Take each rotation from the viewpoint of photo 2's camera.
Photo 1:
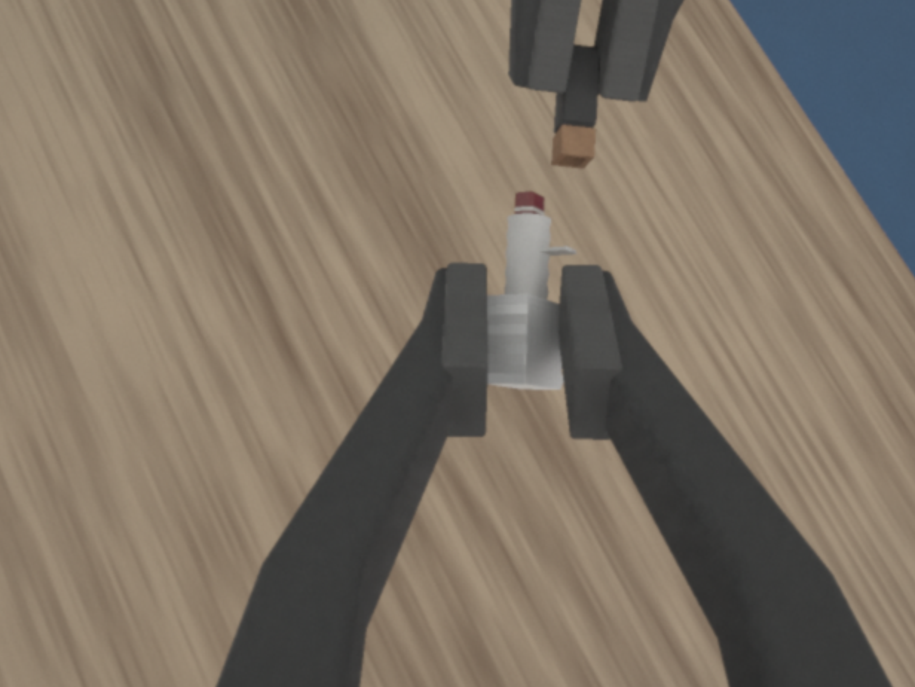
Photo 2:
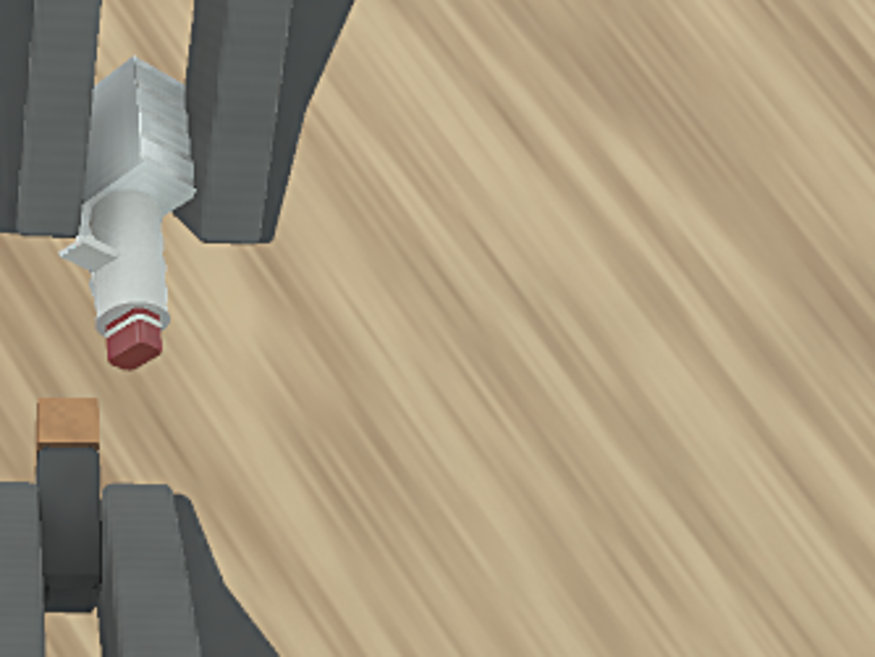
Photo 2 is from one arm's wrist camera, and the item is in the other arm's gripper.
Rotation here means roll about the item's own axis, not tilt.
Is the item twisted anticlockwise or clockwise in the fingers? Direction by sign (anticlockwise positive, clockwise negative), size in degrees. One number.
-31
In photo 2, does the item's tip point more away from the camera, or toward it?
toward
